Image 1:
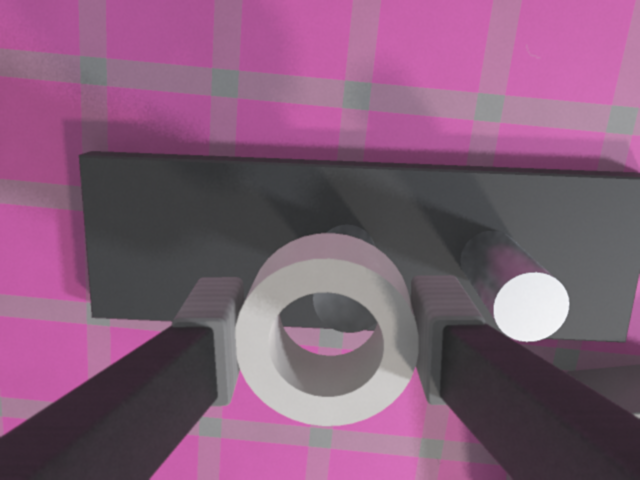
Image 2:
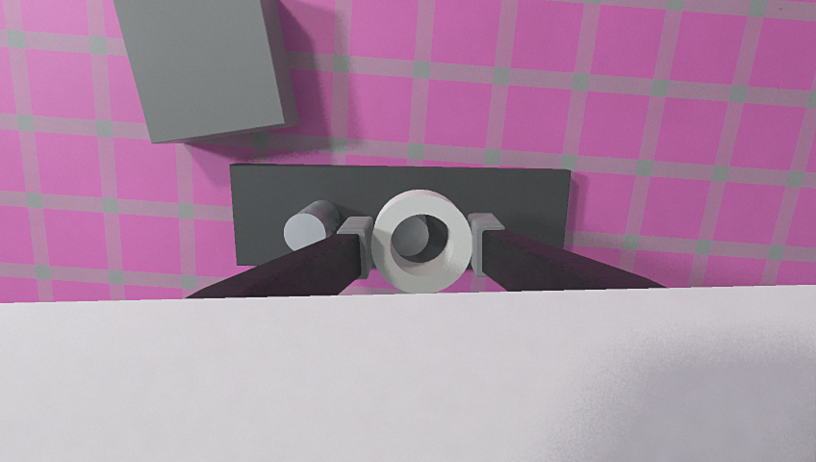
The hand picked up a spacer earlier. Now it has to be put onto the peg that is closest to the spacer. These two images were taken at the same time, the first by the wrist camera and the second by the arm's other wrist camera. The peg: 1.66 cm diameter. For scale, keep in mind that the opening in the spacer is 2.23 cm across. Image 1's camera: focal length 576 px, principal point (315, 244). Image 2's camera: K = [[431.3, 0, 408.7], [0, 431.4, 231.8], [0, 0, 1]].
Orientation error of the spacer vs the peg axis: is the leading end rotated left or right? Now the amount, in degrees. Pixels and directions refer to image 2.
1 degree left

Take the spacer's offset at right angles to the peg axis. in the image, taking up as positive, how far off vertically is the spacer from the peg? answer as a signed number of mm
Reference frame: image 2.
+1.1 mm

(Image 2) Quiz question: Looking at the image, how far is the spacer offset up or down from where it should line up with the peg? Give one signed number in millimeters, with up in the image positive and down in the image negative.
+1.1 mm

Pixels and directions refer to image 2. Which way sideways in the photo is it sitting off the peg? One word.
right

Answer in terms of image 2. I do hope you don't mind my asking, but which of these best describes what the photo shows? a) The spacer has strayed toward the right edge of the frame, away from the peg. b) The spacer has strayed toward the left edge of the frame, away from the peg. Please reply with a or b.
a

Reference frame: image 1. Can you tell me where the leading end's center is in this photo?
(329, 310)

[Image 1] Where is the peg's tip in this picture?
(349, 299)

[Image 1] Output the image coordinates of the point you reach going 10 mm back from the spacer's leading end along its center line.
(327, 329)

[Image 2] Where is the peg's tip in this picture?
(407, 235)

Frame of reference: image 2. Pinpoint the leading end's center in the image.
(419, 235)

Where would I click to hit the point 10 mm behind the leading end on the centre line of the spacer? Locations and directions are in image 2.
(420, 240)

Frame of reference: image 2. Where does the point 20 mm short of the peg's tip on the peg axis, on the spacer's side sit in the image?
(407, 248)

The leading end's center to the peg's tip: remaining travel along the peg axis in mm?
3.8 mm

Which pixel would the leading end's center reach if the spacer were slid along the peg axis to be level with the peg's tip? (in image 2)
(419, 232)

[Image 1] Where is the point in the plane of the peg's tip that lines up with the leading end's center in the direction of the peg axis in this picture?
(329, 303)
